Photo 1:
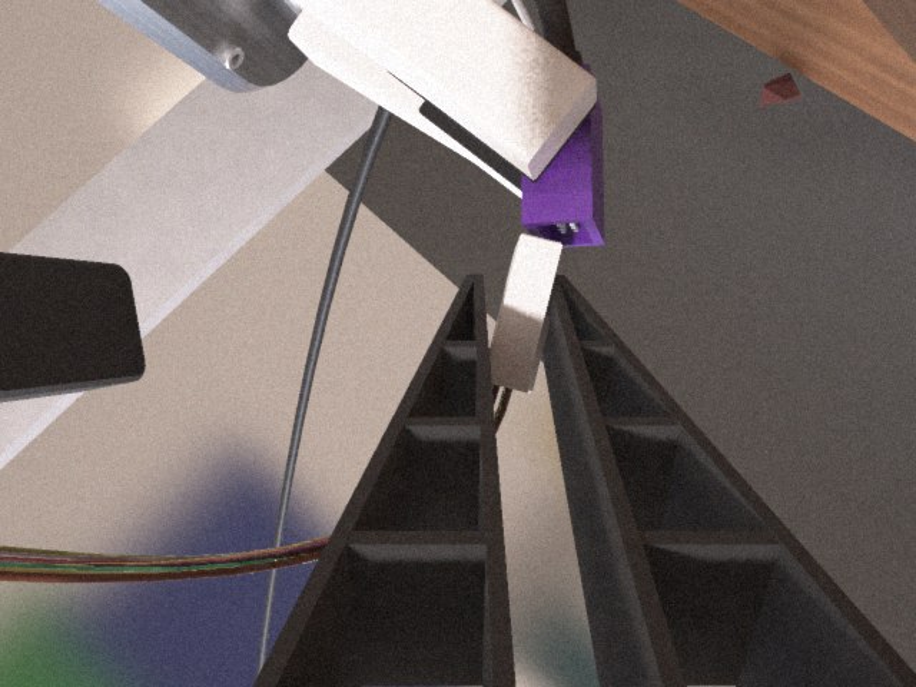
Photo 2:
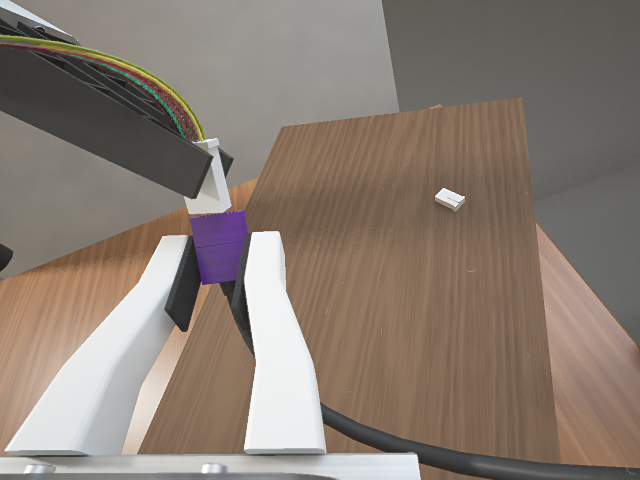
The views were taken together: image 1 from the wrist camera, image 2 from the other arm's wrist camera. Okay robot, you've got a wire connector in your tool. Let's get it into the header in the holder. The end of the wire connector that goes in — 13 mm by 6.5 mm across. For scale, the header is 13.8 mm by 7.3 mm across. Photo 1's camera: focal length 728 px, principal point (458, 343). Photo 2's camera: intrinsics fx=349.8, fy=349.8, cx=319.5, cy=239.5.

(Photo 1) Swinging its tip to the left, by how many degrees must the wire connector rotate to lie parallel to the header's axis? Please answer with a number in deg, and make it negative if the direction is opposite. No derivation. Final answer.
+15
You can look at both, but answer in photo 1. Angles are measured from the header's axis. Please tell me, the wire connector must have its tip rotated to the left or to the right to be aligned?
To the left.
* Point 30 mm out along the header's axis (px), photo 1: (568, 422)
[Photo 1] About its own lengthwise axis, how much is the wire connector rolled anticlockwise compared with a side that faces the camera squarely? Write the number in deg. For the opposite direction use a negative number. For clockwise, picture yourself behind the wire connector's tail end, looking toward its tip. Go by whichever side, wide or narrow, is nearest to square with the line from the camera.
-3
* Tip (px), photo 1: (537, 245)
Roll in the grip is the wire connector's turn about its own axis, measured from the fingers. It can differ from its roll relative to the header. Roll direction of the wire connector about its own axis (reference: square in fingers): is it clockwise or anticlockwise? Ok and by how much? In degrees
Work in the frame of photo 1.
0°
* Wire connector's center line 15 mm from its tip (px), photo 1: (515, 335)
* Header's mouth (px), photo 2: (218, 214)
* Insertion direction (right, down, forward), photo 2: [0.13, 0.98, 0.15]
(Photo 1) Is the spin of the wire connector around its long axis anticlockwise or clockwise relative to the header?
Clockwise
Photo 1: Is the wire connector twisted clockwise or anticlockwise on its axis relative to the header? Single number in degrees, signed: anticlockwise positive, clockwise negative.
-17
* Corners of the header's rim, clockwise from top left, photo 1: (535, 226), (582, 222), (593, 243), (550, 246)
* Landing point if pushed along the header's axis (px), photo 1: (537, 235)
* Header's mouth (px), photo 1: (565, 235)
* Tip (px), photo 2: (210, 210)
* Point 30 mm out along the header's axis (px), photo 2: (202, 128)
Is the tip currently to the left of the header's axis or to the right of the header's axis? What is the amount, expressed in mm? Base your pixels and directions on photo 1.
Left, 4.5 mm
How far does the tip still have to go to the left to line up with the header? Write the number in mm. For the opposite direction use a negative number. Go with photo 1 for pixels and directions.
-4.5
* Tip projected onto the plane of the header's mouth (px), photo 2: (211, 215)
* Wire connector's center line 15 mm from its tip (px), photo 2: (199, 168)
